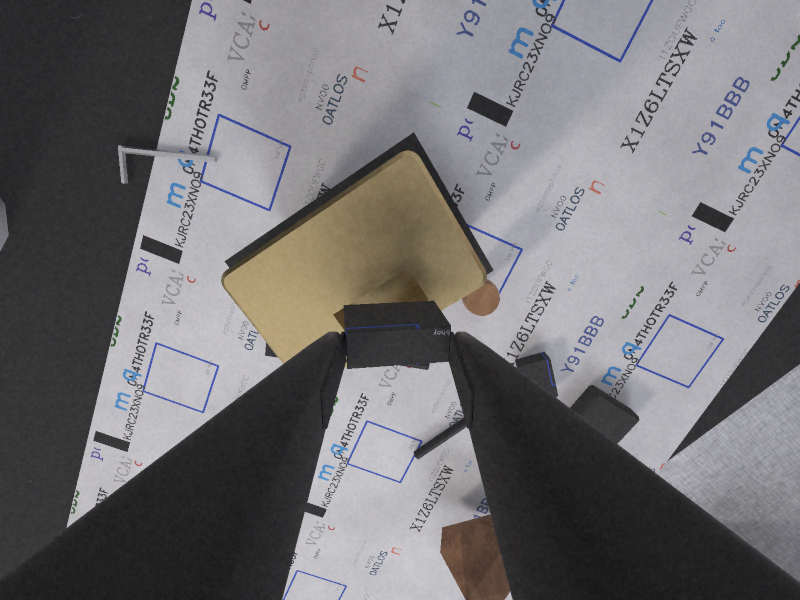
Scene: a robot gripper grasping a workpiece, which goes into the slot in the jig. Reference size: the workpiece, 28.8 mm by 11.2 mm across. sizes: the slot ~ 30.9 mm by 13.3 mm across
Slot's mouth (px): (380, 307)
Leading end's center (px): (389, 318)
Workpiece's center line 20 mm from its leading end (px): (399, 346)
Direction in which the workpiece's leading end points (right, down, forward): [-0.15, -0.35, 0.92]
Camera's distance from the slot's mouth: 14.1 cm
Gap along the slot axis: 11 mm
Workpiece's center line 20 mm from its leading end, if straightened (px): (388, 342)
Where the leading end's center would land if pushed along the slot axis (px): (390, 308)

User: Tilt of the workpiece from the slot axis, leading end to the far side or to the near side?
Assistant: Near side

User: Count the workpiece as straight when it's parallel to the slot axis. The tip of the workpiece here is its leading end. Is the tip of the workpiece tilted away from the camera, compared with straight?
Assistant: No

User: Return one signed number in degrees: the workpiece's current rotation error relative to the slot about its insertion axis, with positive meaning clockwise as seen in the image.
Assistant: 32

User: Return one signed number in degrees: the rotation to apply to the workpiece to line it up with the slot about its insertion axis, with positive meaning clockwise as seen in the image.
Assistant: -32

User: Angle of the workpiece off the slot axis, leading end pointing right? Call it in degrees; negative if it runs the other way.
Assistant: -9

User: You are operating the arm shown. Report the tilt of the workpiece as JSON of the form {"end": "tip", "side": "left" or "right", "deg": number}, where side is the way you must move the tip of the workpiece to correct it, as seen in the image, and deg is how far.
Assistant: {"end": "tip", "side": "right", "deg": 9}
